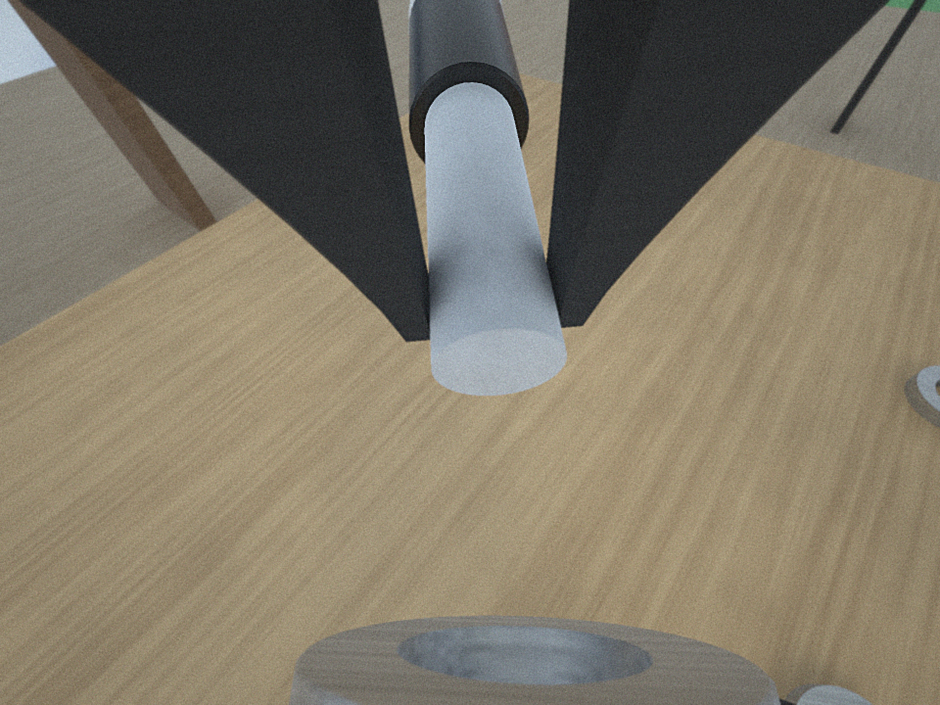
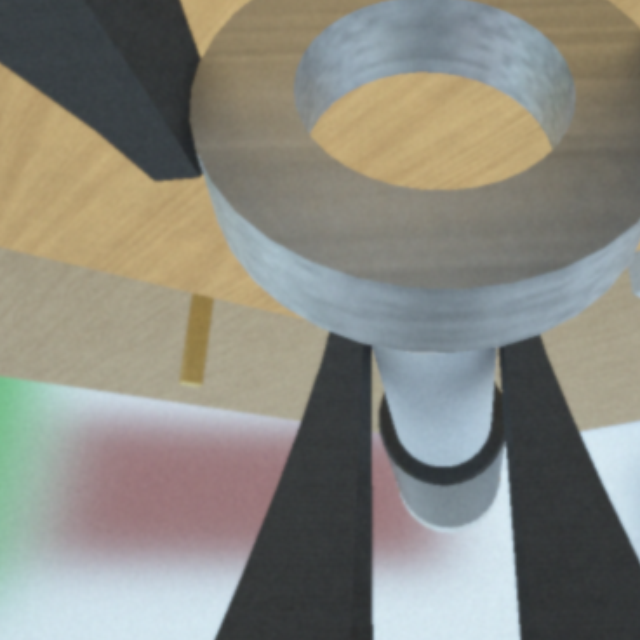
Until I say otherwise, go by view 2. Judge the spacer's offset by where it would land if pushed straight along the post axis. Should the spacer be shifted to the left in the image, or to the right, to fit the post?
It should be shifted to the left.

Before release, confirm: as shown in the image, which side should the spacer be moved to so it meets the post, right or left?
Left

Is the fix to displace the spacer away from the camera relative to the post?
Yes

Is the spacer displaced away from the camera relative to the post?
No

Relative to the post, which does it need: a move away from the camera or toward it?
away

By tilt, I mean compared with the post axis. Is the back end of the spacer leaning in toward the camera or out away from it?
away

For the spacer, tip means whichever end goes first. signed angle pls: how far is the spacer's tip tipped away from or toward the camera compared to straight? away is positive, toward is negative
-5°

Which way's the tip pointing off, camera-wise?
Toward the camera.

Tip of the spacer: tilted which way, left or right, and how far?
6° to the left
